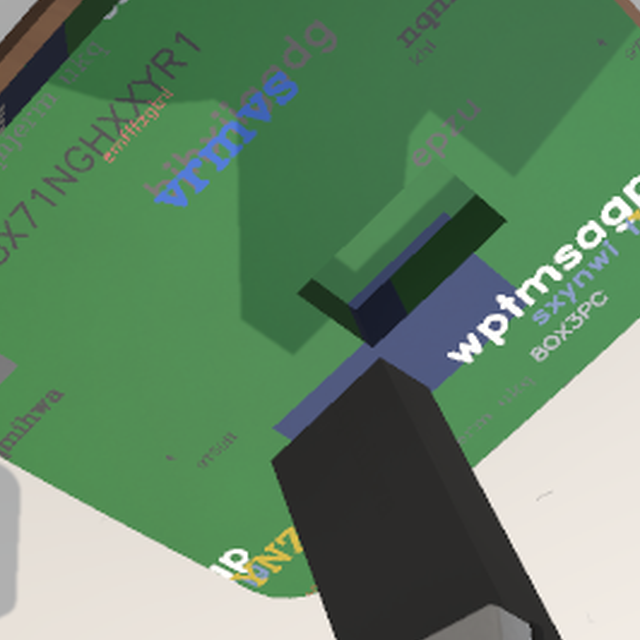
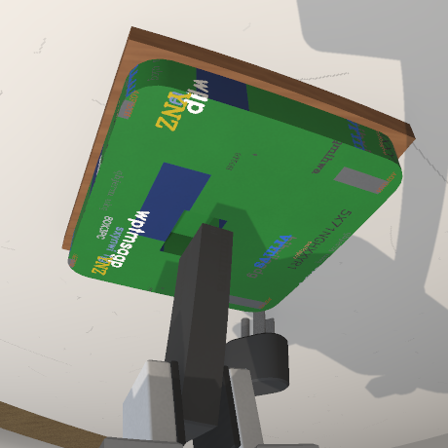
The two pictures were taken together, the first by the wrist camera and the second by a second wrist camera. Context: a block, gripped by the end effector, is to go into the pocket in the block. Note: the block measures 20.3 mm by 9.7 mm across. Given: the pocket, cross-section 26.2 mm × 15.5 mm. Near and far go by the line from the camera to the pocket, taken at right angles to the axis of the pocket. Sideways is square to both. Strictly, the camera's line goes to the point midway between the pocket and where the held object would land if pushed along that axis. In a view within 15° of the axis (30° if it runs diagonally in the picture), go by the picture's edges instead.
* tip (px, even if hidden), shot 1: (348, 421)
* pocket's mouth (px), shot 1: (402, 257)
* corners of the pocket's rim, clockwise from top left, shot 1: (296, 293), (435, 157), (507, 220), (372, 348)
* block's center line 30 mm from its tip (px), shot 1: (424, 593)
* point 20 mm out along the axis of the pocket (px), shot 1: (449, 342)
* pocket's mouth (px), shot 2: (191, 236)
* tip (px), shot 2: (205, 244)
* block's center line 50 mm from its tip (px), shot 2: (187, 402)
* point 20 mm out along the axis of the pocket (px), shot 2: (189, 286)
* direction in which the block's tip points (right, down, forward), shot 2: [0.19, -0.73, 0.66]
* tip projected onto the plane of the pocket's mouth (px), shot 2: (205, 205)
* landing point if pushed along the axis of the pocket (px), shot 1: (321, 352)
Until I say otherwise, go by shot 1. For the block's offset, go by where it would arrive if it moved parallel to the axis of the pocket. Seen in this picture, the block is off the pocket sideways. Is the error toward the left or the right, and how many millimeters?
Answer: Toward the left, 16 mm
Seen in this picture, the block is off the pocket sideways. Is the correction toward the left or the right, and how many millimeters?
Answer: Toward the right, 16 mm
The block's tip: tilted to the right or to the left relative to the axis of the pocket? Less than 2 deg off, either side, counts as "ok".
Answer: ok
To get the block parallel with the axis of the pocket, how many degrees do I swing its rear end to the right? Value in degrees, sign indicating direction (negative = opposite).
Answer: -1
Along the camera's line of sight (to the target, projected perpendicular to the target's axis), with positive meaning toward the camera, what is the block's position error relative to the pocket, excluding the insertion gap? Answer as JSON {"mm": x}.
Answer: {"mm": -9}
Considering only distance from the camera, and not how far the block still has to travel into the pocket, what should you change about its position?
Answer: Move it closer to the camera
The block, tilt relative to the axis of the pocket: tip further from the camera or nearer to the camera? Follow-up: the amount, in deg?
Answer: nearer, 4 deg
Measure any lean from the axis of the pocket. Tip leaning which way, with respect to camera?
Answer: Toward the camera.
